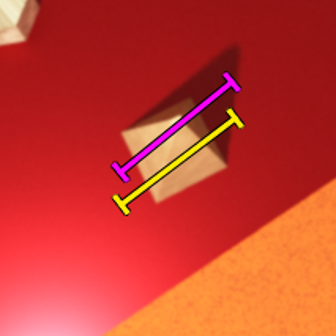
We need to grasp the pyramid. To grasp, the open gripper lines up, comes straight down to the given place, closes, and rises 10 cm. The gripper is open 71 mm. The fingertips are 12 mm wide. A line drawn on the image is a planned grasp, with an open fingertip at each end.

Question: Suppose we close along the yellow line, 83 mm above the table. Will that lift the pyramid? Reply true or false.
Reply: false
